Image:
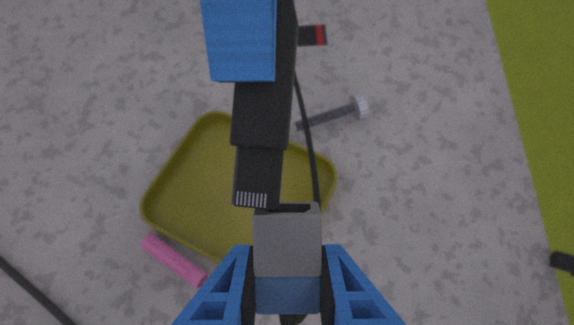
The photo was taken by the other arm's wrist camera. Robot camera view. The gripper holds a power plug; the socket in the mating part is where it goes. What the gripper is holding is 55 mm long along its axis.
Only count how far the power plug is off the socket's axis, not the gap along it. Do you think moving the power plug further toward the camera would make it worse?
Yes

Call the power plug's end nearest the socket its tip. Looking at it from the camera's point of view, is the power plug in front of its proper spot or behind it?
front

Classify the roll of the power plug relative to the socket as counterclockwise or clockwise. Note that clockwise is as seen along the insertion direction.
Clockwise

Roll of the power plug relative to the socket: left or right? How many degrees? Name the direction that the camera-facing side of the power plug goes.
Left, 8.5°

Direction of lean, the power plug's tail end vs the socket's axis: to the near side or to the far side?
Far side

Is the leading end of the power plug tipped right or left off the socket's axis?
Left

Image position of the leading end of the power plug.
(254, 206)

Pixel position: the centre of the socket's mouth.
(287, 208)

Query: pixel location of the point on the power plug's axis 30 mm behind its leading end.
(263, 94)

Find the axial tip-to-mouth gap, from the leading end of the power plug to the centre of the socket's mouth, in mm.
1.2 mm

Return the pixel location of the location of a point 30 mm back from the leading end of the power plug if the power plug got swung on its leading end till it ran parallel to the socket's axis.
(251, 93)

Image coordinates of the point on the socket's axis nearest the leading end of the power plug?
(287, 203)

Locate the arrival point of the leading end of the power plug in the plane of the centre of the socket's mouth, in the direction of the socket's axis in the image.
(254, 210)

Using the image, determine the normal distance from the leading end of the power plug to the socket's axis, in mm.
9.2 mm
